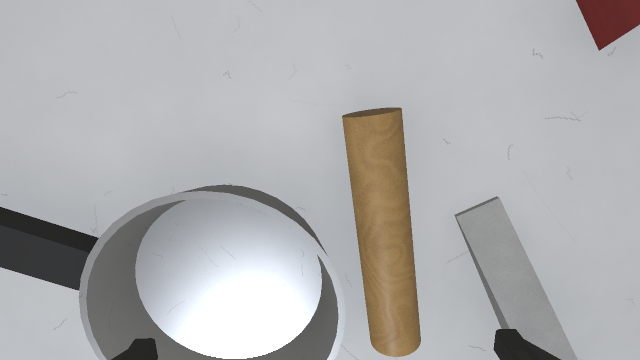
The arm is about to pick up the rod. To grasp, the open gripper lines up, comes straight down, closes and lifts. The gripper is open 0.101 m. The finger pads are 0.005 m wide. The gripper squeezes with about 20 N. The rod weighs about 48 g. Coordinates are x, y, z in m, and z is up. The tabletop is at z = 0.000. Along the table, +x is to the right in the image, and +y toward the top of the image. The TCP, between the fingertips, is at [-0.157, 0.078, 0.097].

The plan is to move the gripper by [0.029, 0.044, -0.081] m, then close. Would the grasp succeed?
Yes.

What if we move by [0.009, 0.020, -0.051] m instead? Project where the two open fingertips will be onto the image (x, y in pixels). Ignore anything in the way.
[224, 221] and [465, 215]
